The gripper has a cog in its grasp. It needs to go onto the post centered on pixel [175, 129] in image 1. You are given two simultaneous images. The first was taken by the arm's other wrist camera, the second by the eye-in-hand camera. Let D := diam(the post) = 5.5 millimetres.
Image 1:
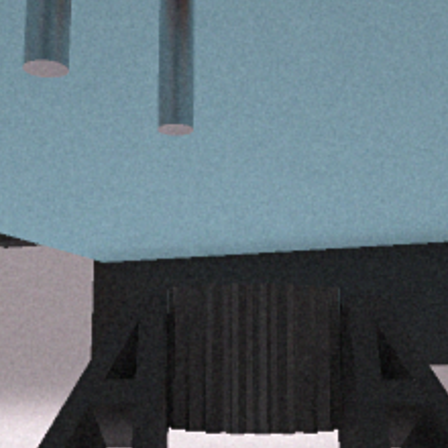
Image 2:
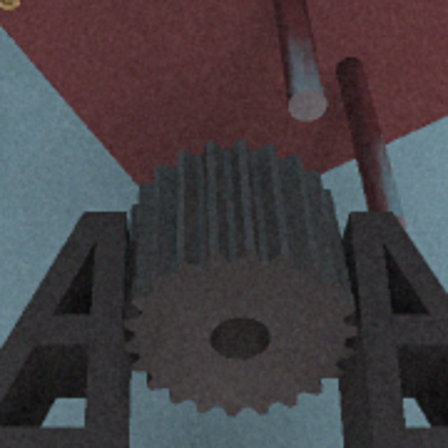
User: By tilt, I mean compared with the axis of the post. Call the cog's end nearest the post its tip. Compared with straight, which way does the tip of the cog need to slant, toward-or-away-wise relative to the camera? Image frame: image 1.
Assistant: Away from the camera
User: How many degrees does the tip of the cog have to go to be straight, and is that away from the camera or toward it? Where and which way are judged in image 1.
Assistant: 2.0°, away from the camera
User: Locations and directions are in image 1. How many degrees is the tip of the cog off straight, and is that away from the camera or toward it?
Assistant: 2.0°, toward the camera
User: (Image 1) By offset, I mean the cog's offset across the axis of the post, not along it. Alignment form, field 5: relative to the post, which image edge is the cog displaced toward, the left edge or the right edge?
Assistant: Right edge
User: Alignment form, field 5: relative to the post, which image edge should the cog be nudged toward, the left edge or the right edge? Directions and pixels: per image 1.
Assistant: Left edge
